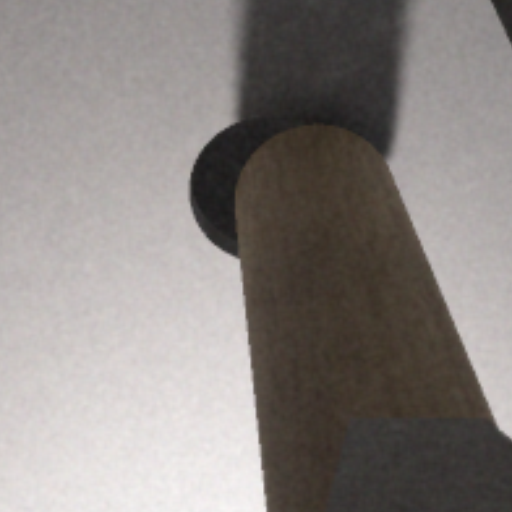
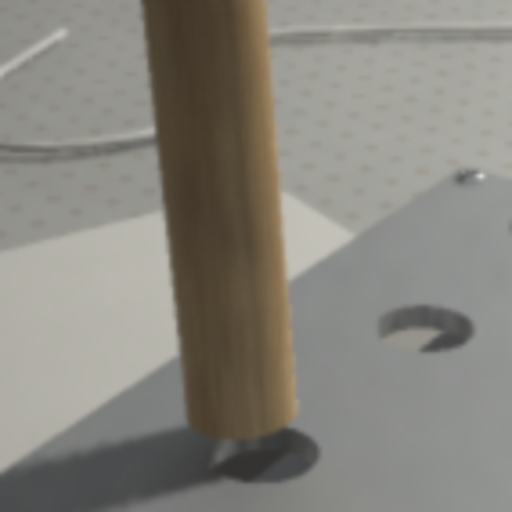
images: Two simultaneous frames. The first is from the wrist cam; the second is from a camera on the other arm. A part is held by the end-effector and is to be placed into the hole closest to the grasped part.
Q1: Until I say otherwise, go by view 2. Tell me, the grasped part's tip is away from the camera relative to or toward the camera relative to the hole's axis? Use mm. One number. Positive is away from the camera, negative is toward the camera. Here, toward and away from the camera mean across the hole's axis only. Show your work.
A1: View 2: tip at (242,412), hole at (263,453)
View 1: tip at (315,201), hole at (268,191)
Let g be the gap along the axis, d the offset away from view 2's camera, and s the offset to the right in view 2
s ≈ -3.5 mm
In view 2 it looks 7.2 mm out along the axis: 0.85 g + 0.52 d = 7.2
In view 1 it looks 5.6 mm across the axis (right is positive): 0.88 d - 0.48 s = 5.6
Solving: g = 5.7 mm, d = 4.5 mm
Answer: 4.5

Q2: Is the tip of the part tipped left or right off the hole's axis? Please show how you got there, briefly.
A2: Tip at (242,412)
50 mm back along its center line: (216,139)
If it were straight, that would be at (235,141)
The difference has a component of 19.4 px left
At about 6.24 px/mm, that's 19.4 / 6.24 = 3.1 mm
Its tail end leans asin(3.1 / 50) = 4° that way, so its tip points right
Answer: Right

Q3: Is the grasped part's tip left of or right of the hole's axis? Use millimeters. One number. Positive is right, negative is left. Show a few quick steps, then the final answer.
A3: Tip at (242,412), hole at (263,453)
Gap along the axis ≈ 5.8 mm
Pushed straight in, it lands at (242,440)
Its miss has a component of 20.2 px left
Scale that way ≈ 5.76 px/mm
Offset = 20.2 / 5.76 = 3.5 mm
Answer: -3.5

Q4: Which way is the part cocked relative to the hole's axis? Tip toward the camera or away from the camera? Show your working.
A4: Tip at (242,412)
50 mm back along its center line: (216,139)
If it were straight, that would be at (235,141)
The difference has a component of 3.1 px away from the camera
At about 2.35 px/mm, that's 3.1 / 2.35 = 1.3 mm
Its tail end leans asin(1.3 / 50) = 1° that way, so its tip points toward the camera
Answer: Toward
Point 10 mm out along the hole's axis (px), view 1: (268,223)
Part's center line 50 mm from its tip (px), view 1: (364,394)
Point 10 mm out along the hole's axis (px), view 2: (262,403)
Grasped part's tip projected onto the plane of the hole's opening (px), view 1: (313,184)

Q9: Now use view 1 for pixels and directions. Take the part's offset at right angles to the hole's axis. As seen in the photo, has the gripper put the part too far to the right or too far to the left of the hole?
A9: It has put it too far to the right.

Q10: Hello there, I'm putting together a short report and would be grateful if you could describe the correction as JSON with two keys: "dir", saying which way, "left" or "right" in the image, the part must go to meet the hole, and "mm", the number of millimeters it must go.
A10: {"dir": "left", "mm": 5.6}

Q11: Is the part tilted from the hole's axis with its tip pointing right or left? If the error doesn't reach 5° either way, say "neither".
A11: neither

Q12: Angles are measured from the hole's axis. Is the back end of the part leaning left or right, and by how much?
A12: Right, 3°
